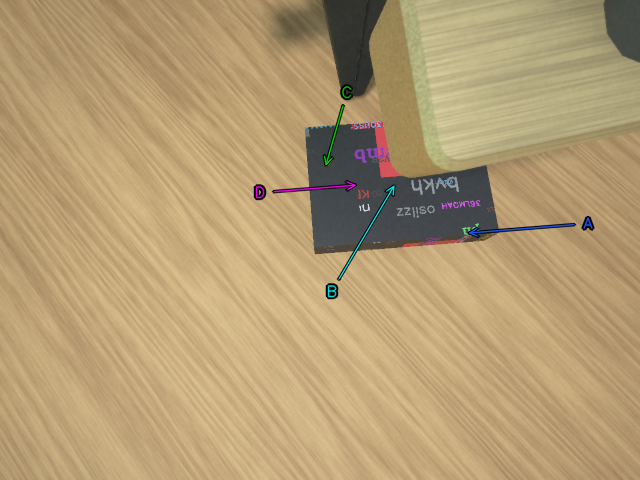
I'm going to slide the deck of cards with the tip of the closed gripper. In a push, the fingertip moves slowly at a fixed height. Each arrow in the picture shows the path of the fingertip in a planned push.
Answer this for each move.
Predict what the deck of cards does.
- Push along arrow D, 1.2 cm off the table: It slides along with almost no turn.
